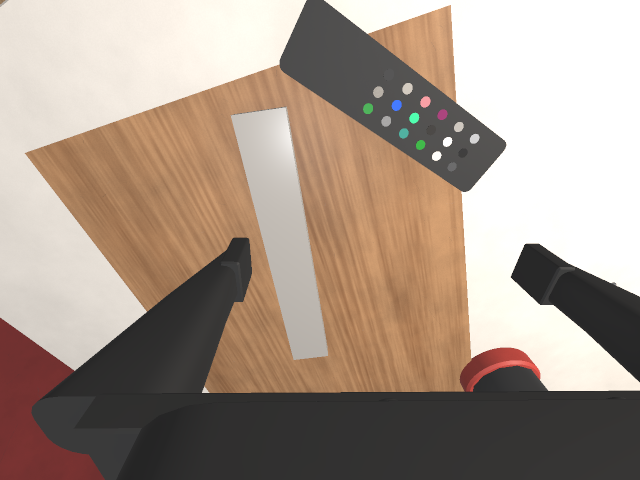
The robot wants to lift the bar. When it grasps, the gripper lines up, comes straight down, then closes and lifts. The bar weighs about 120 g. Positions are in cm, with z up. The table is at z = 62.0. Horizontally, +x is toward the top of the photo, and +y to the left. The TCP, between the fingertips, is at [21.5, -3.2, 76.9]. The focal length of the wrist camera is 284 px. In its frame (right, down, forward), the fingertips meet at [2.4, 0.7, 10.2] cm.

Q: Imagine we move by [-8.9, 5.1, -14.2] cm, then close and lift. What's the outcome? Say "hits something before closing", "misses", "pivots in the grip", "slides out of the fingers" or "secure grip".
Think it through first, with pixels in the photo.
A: Open fingertips: [234, 260] and [337, 262]
Their height above the table: 0.7 cm
Way in: clear.
The fingers overlap it by 0.6 cm from their tips.
Width at the pads: 4.2 cm
Once gripped, the pads press on it about 10° from head-on.
Weight: about 120 g
Center of mass: [290, 259], 0.2 cm horizontally from the middle of where it's gripped
The pads can hold that.
Answer: secure grip
